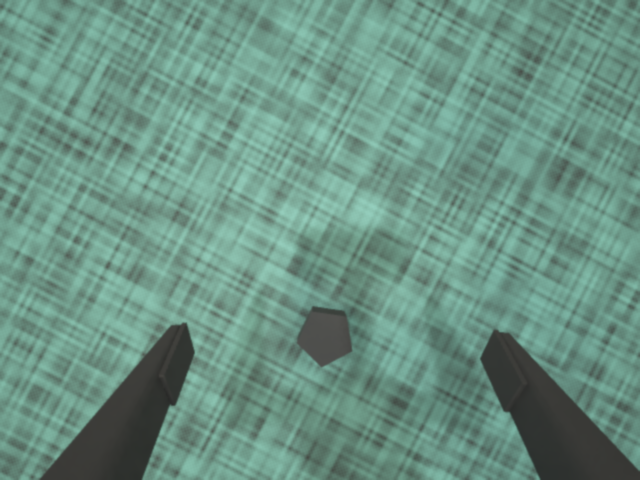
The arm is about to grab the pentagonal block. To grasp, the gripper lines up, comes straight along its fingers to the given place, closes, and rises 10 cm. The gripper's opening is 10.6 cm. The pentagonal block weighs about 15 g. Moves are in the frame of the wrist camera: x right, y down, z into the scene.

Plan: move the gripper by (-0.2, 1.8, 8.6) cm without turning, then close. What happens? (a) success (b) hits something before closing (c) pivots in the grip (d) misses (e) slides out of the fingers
d
